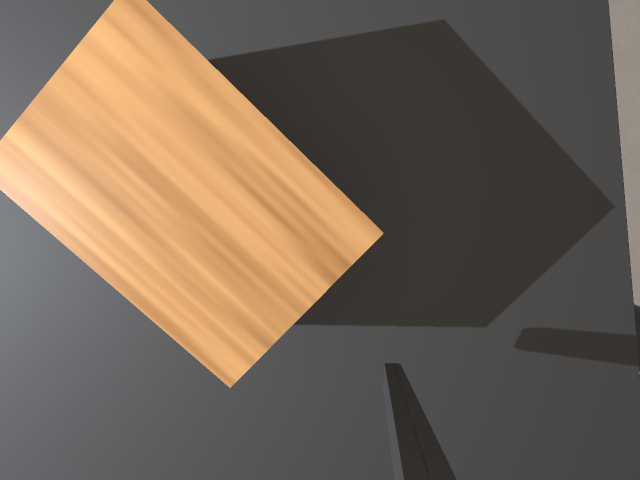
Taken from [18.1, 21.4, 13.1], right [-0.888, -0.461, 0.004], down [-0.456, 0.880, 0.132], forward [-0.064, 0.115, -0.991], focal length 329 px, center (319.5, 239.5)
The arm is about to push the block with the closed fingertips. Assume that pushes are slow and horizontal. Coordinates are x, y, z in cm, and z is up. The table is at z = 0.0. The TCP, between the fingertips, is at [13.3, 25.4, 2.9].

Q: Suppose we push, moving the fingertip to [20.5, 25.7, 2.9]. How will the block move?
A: It slides, and turns clockwise by about 25° (seen from above).

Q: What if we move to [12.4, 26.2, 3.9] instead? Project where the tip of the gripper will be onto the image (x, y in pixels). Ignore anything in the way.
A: [412, 424]

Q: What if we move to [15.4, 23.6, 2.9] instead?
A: [361, 299]
